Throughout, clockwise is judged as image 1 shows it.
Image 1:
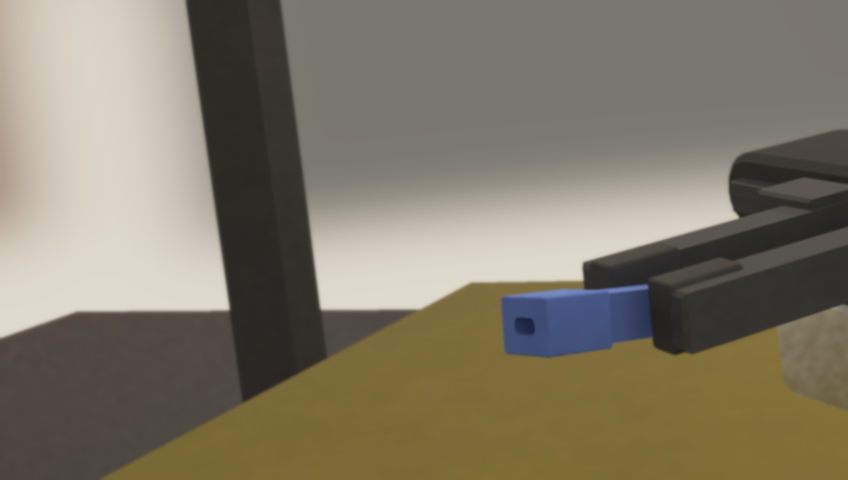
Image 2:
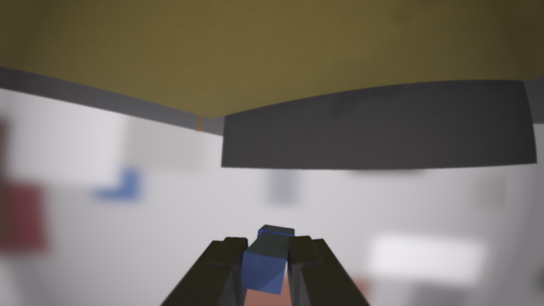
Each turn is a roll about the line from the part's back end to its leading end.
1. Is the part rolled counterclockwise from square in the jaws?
yes
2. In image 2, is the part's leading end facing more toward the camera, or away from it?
away
